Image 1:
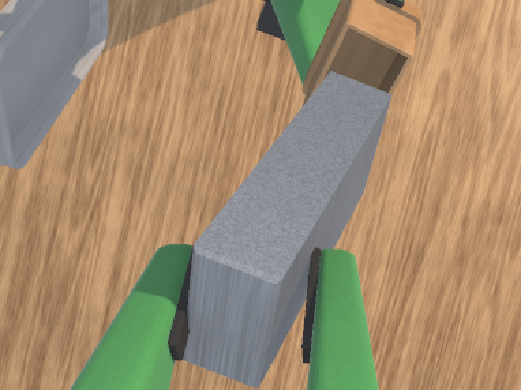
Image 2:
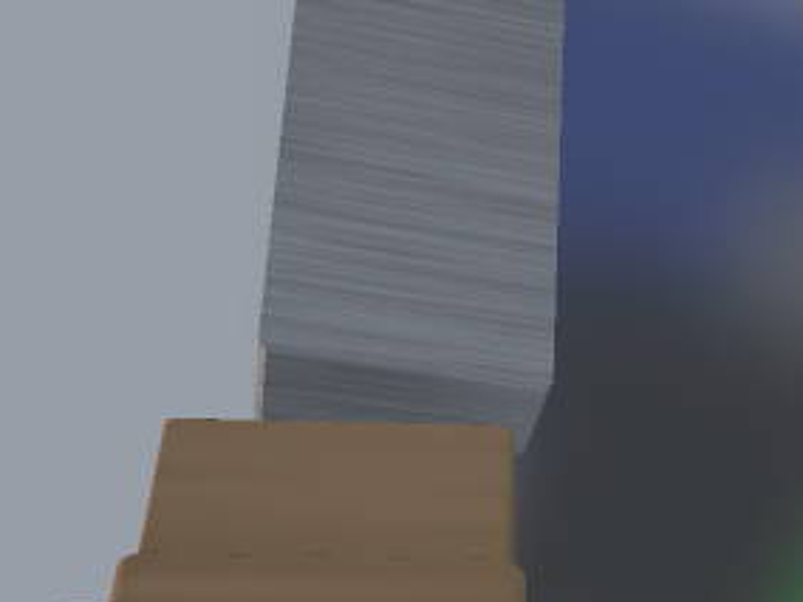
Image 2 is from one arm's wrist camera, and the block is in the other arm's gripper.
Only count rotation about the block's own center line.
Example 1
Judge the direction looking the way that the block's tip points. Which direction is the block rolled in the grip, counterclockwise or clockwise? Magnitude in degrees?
Clockwise, 12.5°
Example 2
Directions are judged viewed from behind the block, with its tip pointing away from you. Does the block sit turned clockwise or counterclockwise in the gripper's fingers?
Clockwise
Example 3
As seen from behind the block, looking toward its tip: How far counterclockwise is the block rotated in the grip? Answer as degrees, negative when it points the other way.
-12.5
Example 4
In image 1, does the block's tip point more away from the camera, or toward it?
Away
